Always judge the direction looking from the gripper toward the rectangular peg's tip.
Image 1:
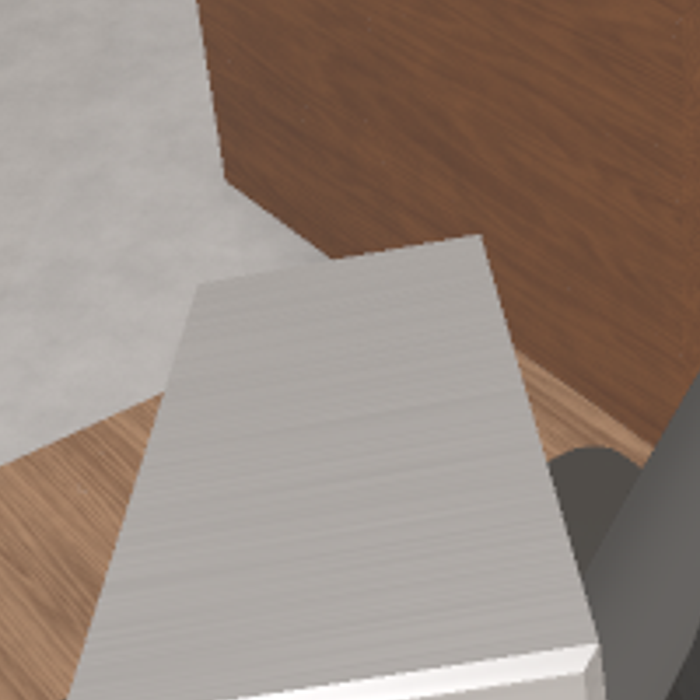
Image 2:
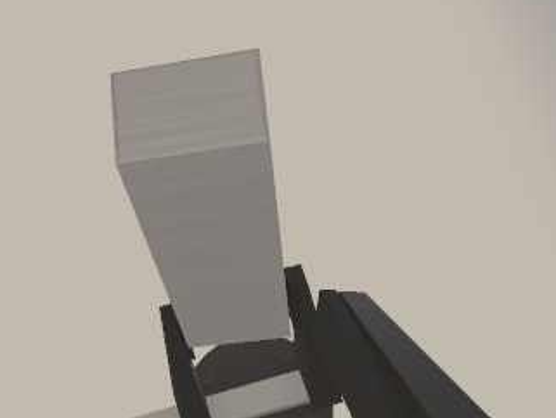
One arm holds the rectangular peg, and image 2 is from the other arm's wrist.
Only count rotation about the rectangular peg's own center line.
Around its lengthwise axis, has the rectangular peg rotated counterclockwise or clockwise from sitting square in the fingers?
Counterclockwise

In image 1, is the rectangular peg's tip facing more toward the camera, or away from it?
Away

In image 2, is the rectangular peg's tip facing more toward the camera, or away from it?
Toward
